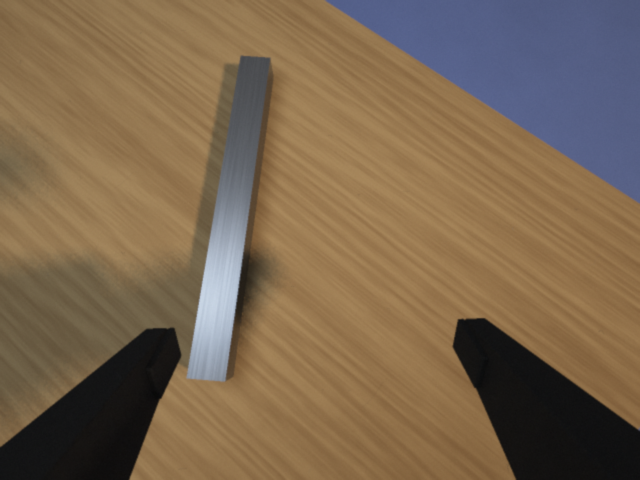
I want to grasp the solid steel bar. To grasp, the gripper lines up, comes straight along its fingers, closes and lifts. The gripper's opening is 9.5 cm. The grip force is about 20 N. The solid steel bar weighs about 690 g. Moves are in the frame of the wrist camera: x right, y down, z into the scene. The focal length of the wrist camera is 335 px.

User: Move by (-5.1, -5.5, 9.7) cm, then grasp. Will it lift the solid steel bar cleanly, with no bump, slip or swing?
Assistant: Yes.

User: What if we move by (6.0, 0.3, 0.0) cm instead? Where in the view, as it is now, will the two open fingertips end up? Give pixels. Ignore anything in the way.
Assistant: (354, 351) and (628, 342)

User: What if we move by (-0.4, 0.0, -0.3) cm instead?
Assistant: (161, 344) and (445, 335)

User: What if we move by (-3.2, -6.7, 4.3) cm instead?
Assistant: (148, 170) and (349, 165)
